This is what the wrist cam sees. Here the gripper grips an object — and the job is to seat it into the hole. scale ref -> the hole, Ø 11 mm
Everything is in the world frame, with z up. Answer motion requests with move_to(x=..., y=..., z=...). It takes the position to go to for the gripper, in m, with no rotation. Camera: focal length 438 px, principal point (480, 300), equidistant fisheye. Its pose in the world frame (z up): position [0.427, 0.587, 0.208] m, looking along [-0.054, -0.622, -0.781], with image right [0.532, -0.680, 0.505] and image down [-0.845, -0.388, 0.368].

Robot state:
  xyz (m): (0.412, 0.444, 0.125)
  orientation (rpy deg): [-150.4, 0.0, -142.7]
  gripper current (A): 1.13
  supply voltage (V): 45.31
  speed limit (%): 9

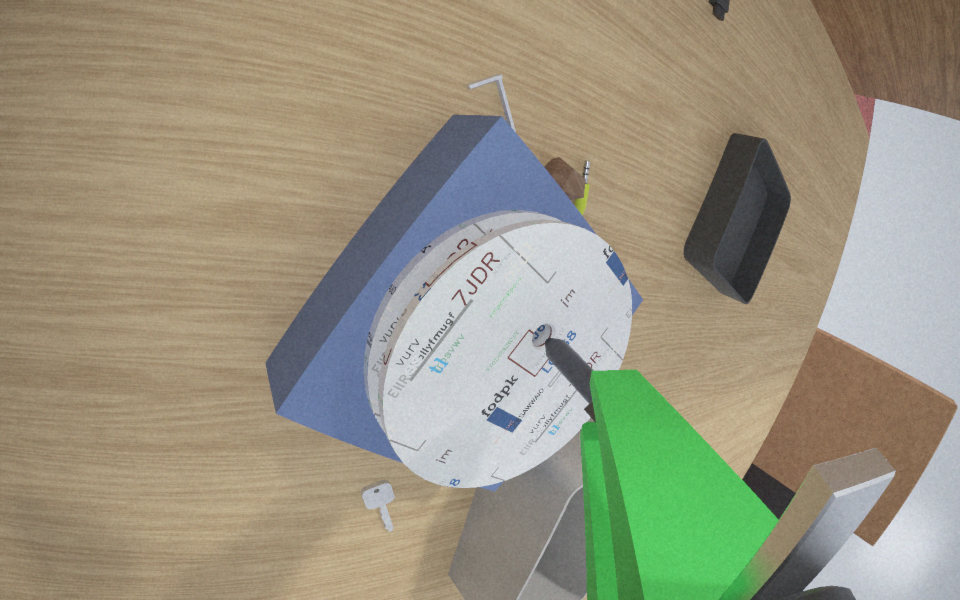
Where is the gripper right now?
(0.412, 0.444, 0.125)
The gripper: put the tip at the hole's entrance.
move_to(x=0.412, y=0.445, z=0.122)
